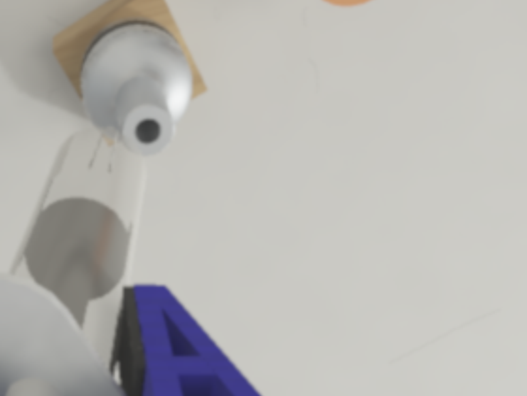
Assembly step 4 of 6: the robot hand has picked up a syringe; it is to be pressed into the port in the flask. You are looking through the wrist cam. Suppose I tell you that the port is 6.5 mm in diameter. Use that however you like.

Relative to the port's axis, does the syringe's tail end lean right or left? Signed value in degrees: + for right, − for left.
-9.4

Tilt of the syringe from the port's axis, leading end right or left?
Right

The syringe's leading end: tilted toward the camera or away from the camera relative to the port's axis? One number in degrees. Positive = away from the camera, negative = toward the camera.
3.1

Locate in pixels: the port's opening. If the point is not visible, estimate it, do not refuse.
(147, 131)

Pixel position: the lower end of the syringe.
(109, 133)

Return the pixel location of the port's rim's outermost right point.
(161, 127)

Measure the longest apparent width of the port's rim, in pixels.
27 px

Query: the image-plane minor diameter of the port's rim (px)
25 px

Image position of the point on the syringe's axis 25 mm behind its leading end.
(97, 178)

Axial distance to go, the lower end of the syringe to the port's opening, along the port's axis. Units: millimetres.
0.5 mm

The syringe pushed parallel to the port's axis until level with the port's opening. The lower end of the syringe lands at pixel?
(109, 133)
